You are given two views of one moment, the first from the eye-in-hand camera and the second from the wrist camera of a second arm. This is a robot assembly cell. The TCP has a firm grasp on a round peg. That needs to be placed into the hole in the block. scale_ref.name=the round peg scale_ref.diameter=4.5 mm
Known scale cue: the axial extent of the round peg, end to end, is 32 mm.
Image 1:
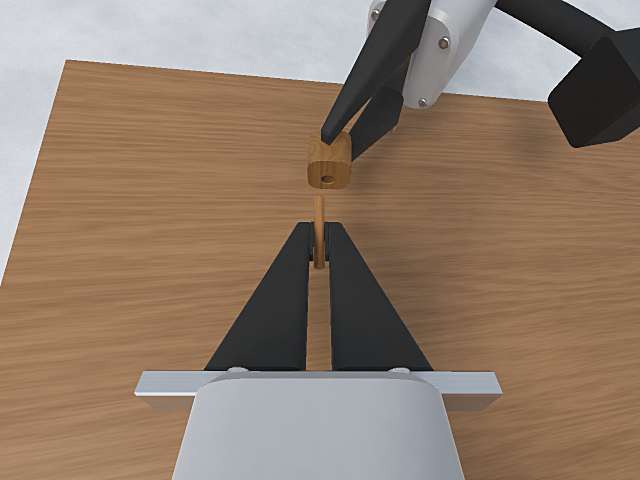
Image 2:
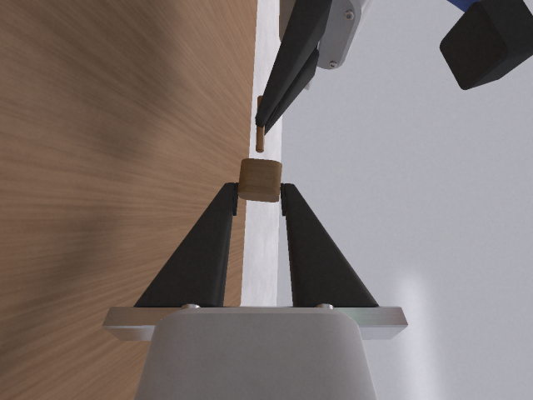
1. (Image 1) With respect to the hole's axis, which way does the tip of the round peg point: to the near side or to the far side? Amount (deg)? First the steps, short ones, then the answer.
Tip at [319, 196]
30 mm back along its center line: [319, 263]
If it were straight, that would be at [317, 262]
The difference has a component of 1.9 px to the far side
At about 0.85 px/mm, that's 1.9 / 0.85 = 2.2 mm
Its back end leans asin(2.2 / 30) = 4° that way, so its tip points to the near side
So: Near side, 4 deg
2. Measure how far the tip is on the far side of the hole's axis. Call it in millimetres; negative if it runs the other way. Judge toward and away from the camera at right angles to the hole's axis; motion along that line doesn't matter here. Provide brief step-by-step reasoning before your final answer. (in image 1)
Image 1: tip at [319, 196], hole at [327, 179]
Image 2: tip at [259, 151], hole at [256, 165]
Let g be the gap along the axis, d the offset away from image 1's camera, and s the offset to the right in image 1
s ≈ -3.5 mm
In image 1 it looks 7.2 mm out along the axis: 0.81 g + 0.59 d + 0.01 s = 7.2
In image 2 it looks 0.8 mm across the axis (right is positive): -0.99 d - 0.11 s = 0.8
Solving: g = 9.2 mm, d = -0.4 mm
So: -0.4
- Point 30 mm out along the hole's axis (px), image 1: [326, 241]
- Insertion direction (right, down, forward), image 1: [0.03, -0.91, 0.41]
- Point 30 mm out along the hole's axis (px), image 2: [262, 112]
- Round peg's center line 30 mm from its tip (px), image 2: [261, 100]
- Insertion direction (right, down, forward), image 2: [-0.10, 0.97, -0.20]
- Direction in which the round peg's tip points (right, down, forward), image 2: [-0.02, 0.98, -0.18]
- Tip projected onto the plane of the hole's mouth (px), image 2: [257, 168]
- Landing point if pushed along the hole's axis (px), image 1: [320, 179]
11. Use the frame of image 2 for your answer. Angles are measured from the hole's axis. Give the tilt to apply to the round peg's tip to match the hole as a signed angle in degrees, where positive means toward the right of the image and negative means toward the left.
-4°
